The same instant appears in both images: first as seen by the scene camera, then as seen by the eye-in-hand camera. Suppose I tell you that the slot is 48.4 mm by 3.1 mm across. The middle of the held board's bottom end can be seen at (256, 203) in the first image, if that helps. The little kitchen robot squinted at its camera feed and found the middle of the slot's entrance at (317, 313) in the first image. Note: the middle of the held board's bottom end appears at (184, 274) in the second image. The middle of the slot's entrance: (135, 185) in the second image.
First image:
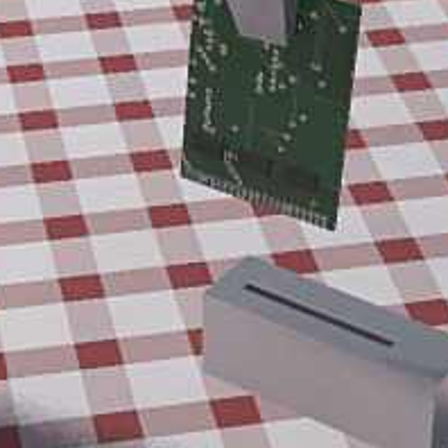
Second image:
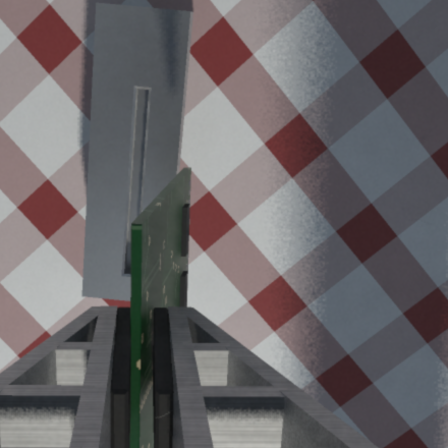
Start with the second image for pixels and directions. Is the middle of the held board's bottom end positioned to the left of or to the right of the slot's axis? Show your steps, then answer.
Leading end at (184, 274), slot at (135, 185)
Gap along the axis ≈ 40.8 mm
Pushed straight in, it lands at (189, 232)
Its miss has a component of 53.6 px right
Scale that way ≈ 3.78 px/mm
Offset = 53.6 / 3.78 = 14.2 mm
Answer: Right
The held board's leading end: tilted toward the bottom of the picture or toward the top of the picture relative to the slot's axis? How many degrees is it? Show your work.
Leading end at (184, 274)
50 mm back along its center line: (149, 347)
If it were straight, that would be at (174, 357)
The difference has a component of 9.2 px toward the top of the picture
At about 5.58 px/mm, that's 9.2 / 5.58 = 1.6 mm
Its rear end leans asin(1.6 / 50) = 2° that way, so its leading end points toward the bottom of the picture
Answer: Down, 2 degrees
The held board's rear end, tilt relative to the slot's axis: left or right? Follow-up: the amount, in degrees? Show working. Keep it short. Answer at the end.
Leading end at (184, 274)
50 mm back along its center line: (149, 347)
If it were straight, that would be at (174, 357)
The difference has a component of 25.0 px left
At about 5.97 px/mm, that's 25.0 / 5.97 = 4.2 mm
Its rear end leans asin(4.2 / 50) = 5° that way, so its leading end points right
Answer: Left, 5 degrees
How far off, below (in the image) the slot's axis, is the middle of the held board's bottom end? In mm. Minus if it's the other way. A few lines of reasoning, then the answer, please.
Leading end at (184, 274), slot at (135, 185)
Gap along the axis ≈ 40.8 mm
Pushed straight in, it lands at (189, 232)
Its miss has a component of 46.3 px toward the bottom of the picture
Scale that way ≈ 3.77 px/mm
Offset = 46.3 / 3.77 = 12.3 mm
Answer: 12.3
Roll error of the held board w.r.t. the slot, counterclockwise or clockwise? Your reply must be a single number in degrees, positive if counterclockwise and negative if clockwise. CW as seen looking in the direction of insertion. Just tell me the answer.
4
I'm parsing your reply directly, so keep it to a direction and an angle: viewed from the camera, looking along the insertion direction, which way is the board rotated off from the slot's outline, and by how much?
counterclockwise 4°
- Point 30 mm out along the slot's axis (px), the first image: (320, 223)
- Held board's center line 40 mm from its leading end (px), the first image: (269, 68)
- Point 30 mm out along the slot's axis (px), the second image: (124, 209)
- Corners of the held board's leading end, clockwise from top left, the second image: (183, 169), (191, 169), (185, 372), (178, 371)
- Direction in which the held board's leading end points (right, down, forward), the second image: [0.13, -0.34, 0.93]
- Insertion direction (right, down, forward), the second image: [0.04, -0.37, 0.93]
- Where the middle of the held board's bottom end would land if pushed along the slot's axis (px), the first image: (254, 326)
